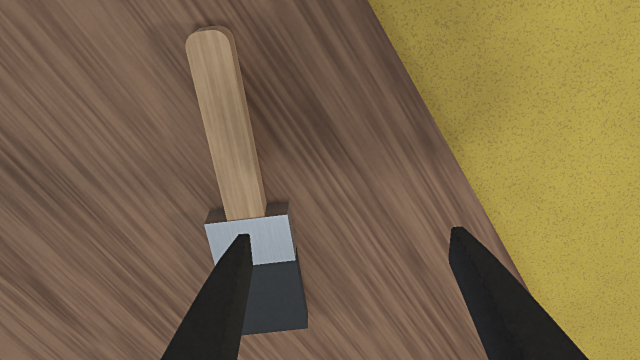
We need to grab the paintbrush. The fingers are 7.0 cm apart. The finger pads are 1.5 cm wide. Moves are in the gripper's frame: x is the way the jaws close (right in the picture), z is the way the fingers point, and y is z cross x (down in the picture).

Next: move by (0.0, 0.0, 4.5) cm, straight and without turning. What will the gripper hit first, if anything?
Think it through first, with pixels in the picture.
Path of the gripper's tip: (350, 246) to (343, 189)
Height above the table: 6.8 cm to 2.3 cm
Nothing is in the way.
Answer: Nothing

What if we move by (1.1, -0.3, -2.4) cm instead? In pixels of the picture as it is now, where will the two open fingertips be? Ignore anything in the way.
(278, 285) and (506, 277)

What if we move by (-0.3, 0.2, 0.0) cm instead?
(244, 255) and (441, 248)
